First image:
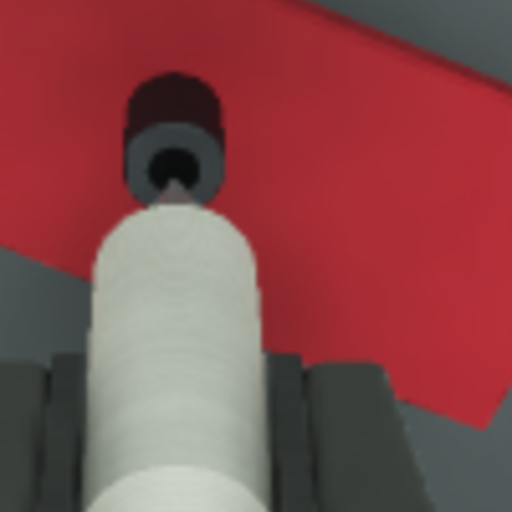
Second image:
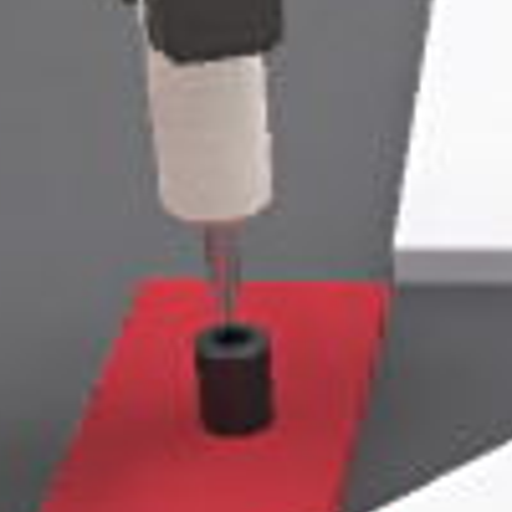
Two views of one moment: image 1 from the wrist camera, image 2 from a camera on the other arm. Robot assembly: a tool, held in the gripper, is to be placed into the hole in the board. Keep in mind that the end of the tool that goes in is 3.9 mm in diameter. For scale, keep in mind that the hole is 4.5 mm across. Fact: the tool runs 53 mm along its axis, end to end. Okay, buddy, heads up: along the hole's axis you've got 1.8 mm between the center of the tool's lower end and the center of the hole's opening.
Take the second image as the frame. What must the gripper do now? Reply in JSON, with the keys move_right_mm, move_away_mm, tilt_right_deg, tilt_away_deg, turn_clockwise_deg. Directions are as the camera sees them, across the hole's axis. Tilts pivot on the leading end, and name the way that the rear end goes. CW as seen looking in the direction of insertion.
{"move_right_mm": 0.1, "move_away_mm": 0.1, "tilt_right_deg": 0, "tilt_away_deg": 0, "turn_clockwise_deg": 0}
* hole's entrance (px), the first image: x=173, y=171
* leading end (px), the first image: x=174, y=182
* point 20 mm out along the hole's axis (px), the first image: x=173, y=286
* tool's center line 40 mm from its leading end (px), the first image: x=176, y=447
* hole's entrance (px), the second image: x=230, y=337
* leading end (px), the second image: x=228, y=324
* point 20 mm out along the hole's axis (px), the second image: x=216, y=178
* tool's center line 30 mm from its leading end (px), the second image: x=205, y=79
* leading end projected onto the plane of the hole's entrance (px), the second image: x=229, y=338
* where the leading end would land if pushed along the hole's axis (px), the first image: x=174, y=172

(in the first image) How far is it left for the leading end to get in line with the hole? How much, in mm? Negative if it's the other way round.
0
